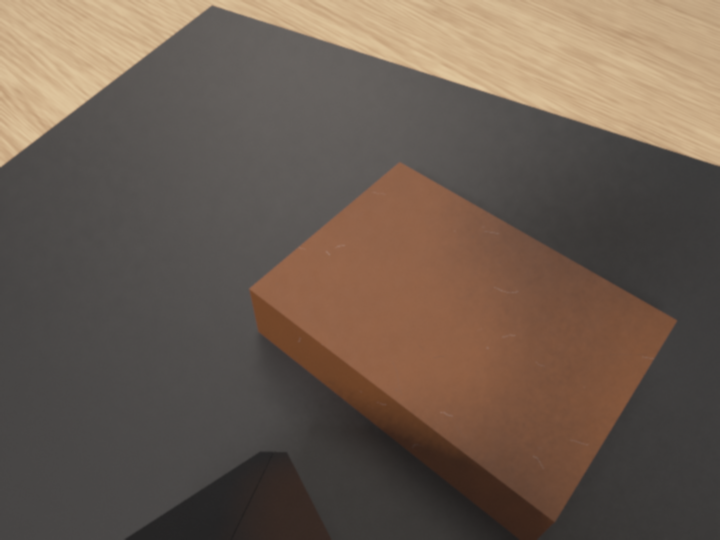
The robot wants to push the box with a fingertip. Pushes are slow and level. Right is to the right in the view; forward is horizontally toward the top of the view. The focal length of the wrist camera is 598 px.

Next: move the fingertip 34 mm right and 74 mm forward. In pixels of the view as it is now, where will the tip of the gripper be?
[393, 264]

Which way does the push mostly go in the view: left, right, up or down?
up

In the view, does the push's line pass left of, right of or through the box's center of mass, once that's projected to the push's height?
Left of it

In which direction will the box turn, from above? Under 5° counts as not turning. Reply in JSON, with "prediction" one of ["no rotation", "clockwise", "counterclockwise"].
{"prediction": "clockwise"}

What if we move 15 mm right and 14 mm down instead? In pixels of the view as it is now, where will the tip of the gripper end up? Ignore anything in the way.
[331, 496]

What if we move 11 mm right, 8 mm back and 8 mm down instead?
[314, 518]
